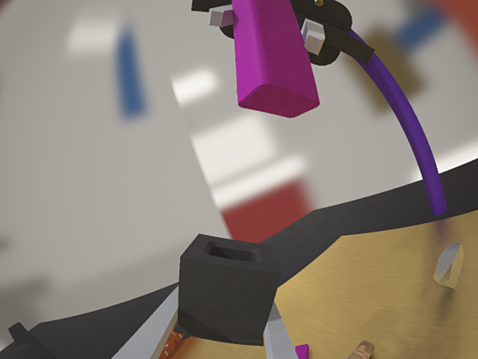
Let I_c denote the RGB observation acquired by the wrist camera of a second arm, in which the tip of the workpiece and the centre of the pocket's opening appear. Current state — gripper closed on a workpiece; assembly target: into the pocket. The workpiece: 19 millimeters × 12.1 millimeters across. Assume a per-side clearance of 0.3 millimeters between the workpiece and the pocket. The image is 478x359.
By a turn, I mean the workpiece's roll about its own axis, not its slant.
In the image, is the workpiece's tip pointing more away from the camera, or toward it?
toward
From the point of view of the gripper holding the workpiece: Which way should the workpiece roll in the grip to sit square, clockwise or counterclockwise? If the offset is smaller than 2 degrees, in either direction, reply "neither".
clockwise
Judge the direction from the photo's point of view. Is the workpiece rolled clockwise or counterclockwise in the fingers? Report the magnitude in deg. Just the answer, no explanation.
28 degrees clockwise
